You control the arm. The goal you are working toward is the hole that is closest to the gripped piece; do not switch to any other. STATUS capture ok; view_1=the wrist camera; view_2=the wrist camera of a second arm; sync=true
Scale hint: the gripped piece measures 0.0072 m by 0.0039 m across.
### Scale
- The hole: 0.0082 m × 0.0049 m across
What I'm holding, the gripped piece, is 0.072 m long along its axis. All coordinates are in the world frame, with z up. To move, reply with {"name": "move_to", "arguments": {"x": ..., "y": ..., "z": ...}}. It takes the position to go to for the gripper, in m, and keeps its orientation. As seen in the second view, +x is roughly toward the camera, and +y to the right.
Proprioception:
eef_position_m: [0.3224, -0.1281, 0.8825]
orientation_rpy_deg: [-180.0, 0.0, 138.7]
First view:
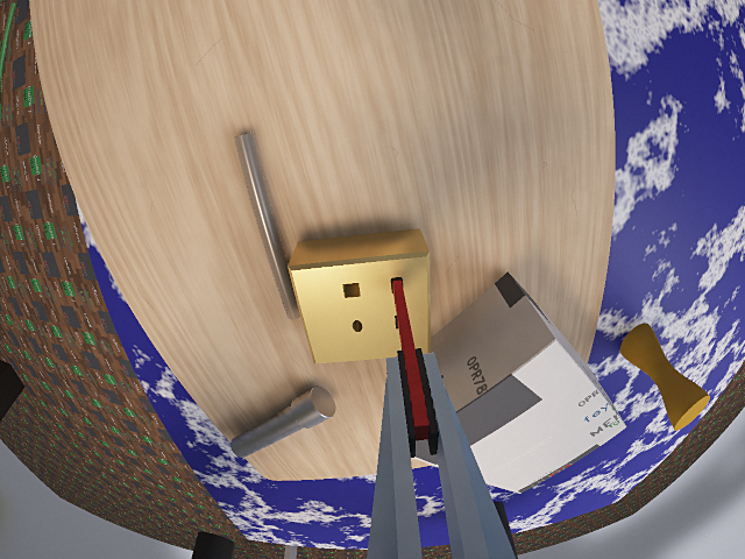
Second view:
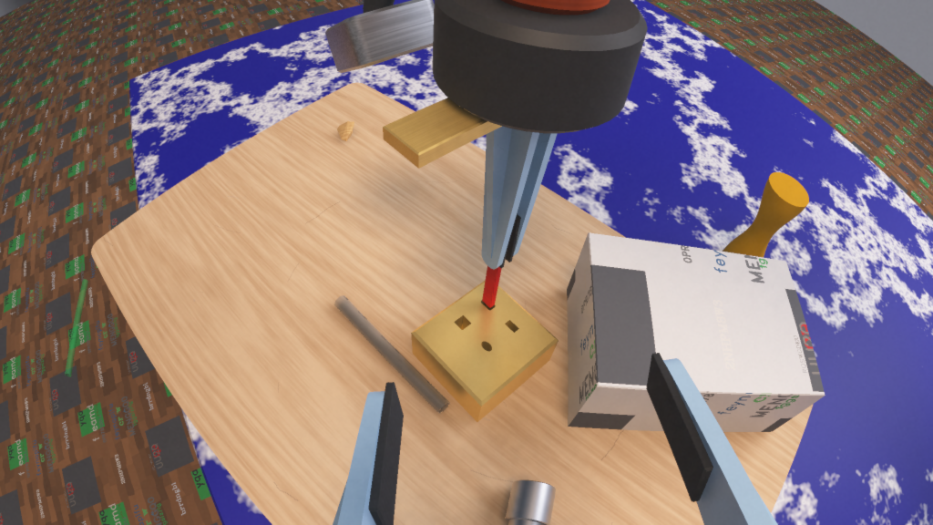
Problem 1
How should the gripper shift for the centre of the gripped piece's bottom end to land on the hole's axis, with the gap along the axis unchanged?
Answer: {"name": "move_to", "arguments": {"x": 0.3224, "y": -0.1281, "z": 0.8825}}
